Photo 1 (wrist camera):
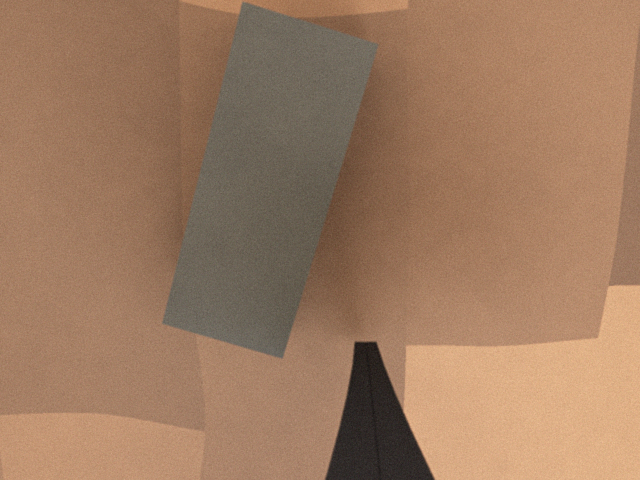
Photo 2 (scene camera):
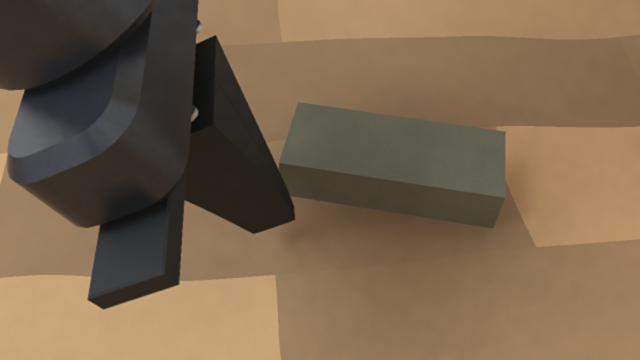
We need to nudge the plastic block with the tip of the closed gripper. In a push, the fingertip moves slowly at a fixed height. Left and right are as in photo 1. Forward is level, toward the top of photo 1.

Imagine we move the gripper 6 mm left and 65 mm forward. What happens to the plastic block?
It slides, and turns counterclockwise by about 10° (seen from above).
